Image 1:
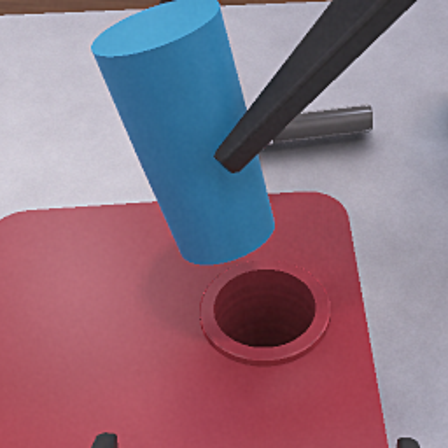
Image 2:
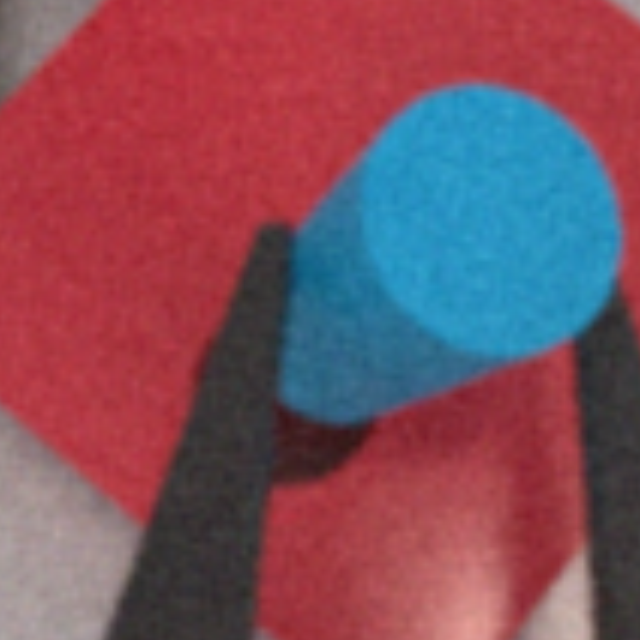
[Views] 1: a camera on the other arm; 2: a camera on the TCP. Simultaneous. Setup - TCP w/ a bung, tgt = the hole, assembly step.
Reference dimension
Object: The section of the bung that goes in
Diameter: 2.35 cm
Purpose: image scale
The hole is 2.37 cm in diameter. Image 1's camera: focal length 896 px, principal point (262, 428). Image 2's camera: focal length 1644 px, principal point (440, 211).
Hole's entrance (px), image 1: (264, 307)
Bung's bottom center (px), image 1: (227, 236)
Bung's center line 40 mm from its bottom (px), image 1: (164, 52)
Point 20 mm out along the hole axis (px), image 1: (262, 245)
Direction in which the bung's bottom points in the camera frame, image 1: [0.27, 0.72, 0.64]
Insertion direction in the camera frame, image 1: [0.02, 0.54, 0.84]
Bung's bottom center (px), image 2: (338, 327)
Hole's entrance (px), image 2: (285, 391)
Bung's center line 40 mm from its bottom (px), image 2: (473, 232)
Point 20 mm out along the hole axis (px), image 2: (270, 357)
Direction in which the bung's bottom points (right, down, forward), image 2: [-0.36, 0.28, 0.89]
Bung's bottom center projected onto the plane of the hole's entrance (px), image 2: (345, 363)
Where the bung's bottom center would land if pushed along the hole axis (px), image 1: (232, 297)
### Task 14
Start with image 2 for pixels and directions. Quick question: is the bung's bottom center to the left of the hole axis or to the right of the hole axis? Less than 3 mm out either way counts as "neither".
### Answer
Right
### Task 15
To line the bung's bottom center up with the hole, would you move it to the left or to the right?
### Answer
Left
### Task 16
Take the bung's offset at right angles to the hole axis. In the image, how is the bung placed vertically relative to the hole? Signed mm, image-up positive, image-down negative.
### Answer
+3 mm
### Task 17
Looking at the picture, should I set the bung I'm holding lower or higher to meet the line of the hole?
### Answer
lower
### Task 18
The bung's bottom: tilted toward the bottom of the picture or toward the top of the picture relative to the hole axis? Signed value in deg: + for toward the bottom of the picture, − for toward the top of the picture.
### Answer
0
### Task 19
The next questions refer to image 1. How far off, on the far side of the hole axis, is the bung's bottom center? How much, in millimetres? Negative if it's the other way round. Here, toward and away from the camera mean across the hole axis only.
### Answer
3
